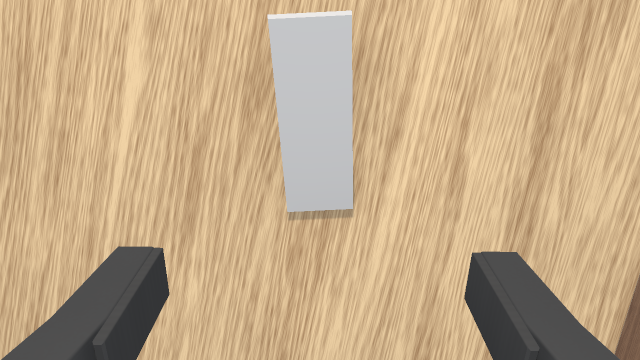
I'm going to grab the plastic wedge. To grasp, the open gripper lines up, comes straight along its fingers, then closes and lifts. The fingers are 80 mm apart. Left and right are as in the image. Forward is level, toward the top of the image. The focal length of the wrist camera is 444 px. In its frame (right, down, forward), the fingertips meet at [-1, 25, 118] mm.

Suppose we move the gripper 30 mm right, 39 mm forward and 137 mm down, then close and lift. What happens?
A finger hits the plastic wedge on the way in.

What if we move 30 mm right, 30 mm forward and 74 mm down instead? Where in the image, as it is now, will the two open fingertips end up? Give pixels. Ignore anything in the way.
[295, 142] and [484, 145]

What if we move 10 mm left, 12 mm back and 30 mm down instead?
[168, 275] and [406, 278]

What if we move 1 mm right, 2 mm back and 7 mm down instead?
[181, 269] and [463, 273]

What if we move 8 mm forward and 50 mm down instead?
[211, 206] and [424, 209]

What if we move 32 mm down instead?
[199, 239] and [436, 242]

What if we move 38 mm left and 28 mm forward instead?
[14, 167] and [324, 171]
